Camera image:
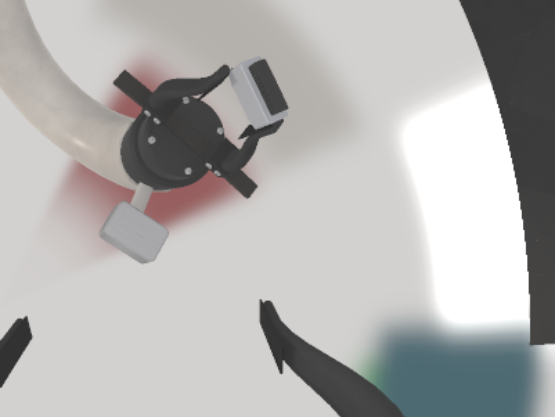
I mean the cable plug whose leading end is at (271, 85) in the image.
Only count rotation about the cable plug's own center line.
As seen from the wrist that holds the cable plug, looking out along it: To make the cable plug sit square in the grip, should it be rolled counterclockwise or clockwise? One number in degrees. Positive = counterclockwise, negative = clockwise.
-25
